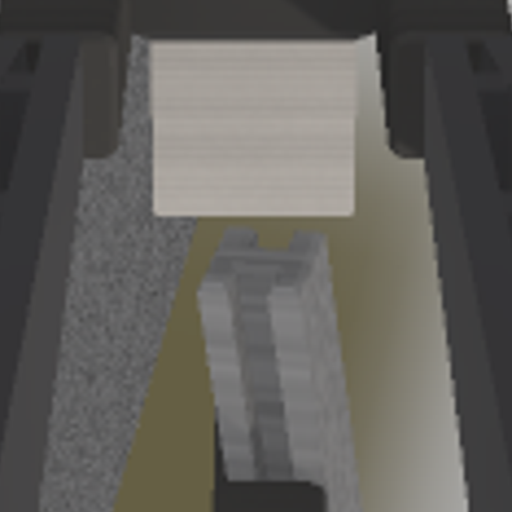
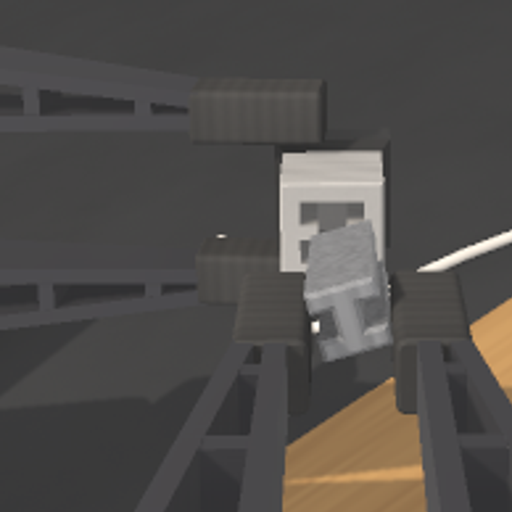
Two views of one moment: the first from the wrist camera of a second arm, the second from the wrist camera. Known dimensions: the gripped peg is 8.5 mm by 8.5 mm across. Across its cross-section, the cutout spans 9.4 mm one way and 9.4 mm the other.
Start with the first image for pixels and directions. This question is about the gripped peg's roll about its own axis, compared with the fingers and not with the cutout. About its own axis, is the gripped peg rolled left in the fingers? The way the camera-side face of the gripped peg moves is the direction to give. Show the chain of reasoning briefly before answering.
Across its leading end, its midline runs from (217, 253) to (304, 259)
Square in the fingers, that would run from (215, 261) to (306, 251)
So it's rolled about 16° left
So: Yes

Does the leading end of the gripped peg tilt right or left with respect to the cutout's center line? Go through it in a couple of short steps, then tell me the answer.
Leading end at (261, 256)
20 mm back along its center line: (290, 457)
If it were straight, that would be at (260, 458)
The difference has a component of 30.0 px right
At about 11.93 px/mm, that's 30.0 / 11.93 = 2.5 mm
Its back end leans asin(2.5 / 20) = 7° that way, so its leading end points left
So: Left

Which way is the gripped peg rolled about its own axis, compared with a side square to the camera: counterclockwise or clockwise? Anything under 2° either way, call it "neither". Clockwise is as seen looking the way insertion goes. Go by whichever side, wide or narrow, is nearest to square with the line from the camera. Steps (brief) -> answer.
Across its leading end, its midline runs from (217, 253) to (304, 259)
Square to the camera, that would run from (216, 263) to (305, 249)
So it's rolled about 20° counterclockwise
So: Counterclockwise

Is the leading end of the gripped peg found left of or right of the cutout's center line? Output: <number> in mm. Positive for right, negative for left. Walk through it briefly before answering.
Leading end at (261, 256), cutout at (253, 161)
Gap along the axis ≈ 10.4 mm
Pushed straight in, it lands at (261, 144)
Its miss has a component of 7.3 px right
Scale that way ≈ 12.7 px/mm
Offset = 7.3 / 12.7 = 0.6 mm
So: 0.6

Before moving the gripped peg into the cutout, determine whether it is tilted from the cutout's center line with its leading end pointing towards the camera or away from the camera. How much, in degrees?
0°

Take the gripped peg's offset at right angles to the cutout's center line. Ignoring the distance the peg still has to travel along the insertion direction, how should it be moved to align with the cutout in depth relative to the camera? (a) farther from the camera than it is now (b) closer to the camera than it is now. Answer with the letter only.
b

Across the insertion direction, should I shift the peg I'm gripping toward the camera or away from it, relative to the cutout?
I should shift it toward the camera.

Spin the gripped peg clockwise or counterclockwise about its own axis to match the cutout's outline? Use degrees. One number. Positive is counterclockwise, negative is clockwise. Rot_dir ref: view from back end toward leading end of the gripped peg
-16

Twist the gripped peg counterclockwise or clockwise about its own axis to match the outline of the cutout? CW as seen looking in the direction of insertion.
Clockwise
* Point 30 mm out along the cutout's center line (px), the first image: (253, 474)
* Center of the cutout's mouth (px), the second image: (332, 232)
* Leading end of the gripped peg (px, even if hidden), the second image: (349, 255)
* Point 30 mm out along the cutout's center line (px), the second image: (330, 318)
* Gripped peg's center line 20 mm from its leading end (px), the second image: (349, 296)
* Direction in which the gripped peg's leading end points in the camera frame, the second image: [0.03, -0.14, 0.99]
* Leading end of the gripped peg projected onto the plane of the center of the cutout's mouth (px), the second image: (348, 228)

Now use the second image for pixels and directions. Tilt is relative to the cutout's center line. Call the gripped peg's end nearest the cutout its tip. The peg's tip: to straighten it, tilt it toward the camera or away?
Toward, by 7°.

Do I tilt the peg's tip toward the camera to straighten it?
Yes.
